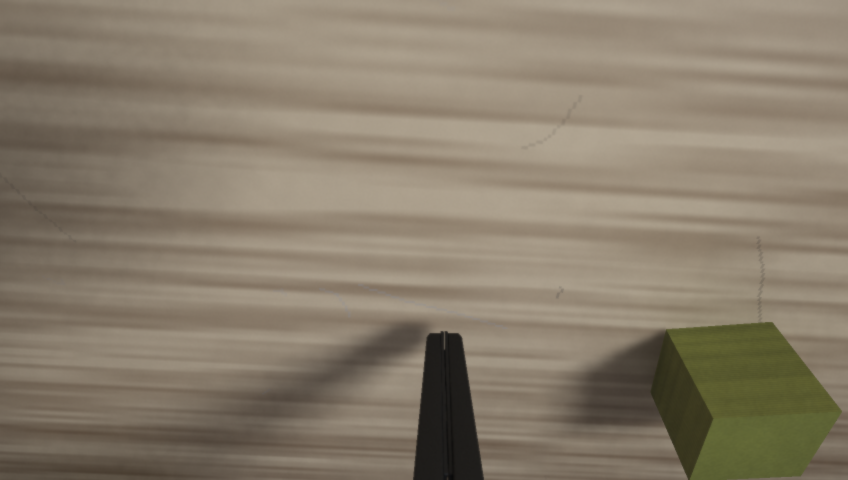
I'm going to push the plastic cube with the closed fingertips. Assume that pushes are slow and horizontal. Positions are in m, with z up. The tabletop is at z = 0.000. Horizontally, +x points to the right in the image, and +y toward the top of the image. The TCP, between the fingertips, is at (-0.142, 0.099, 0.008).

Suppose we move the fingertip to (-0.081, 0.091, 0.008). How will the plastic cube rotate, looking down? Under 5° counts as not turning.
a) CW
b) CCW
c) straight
a

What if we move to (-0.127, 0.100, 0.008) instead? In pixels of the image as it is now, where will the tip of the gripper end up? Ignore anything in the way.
(514, 339)

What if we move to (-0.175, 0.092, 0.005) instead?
(304, 354)

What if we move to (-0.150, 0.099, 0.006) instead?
(408, 335)

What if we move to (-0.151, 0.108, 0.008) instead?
(401, 313)
